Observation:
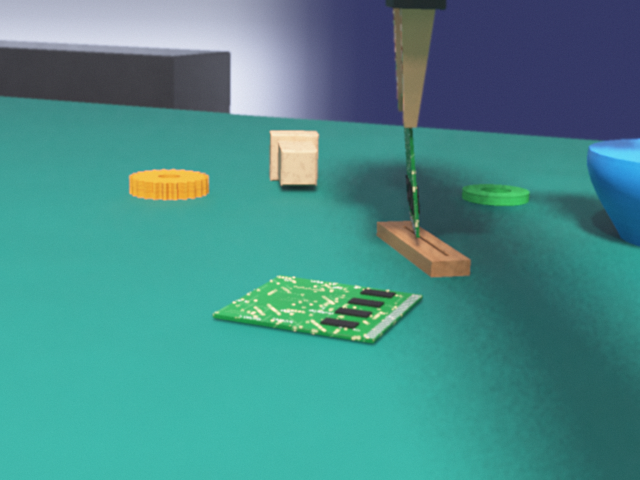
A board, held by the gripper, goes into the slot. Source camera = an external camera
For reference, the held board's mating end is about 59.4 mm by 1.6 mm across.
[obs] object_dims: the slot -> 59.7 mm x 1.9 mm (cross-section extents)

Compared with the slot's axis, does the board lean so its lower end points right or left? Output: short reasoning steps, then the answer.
Lower end at (414, 227)
30 mm back along its center line: (410, 165)
If it were straight, that would be at (417, 166)
The difference has a component of 7.1 px left
At about 2.08 px/mm, that's 7.1 / 2.08 = 3.4 mm
Its upper end leans asin(3.4 / 30) = 7° that way, so its lower end points right
Final answer: Right

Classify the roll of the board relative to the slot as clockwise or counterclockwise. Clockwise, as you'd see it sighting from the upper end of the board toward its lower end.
Clockwise

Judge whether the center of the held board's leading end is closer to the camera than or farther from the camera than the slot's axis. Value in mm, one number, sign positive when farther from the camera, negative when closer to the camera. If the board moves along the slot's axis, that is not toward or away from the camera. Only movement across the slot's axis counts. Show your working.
Lower end at (414, 227), slot at (425, 239)
Gap along the axis ≈ 3.3 mm
Pushed straight in, it lands at (414, 233)
Its miss has a component of 5.9 px farther from the camera
Scale that way ≈ 0.48 px/mm
Offset = 5.9 / 0.48 = 12.3 mm
Final answer: 12.3

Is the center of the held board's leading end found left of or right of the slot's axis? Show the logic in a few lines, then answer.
Lower end at (414, 227), slot at (425, 239)
Gap along the axis ≈ 3.3 mm
Pushed straight in, it lands at (414, 233)
Its miss has a component of 11.1 px left
Scale that way ≈ 2.08 px/mm
Offset = 11.1 / 2.08 = 5.3 mm
Final answer: Left

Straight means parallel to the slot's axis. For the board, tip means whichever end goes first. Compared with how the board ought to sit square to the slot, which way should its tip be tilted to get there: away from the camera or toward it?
Away from the camera

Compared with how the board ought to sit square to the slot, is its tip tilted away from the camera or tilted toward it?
Toward it
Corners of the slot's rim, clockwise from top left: (403, 226), (406, 226), (449, 255), (445, 255)
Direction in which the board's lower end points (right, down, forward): [0.08, 0.98, 0.17]
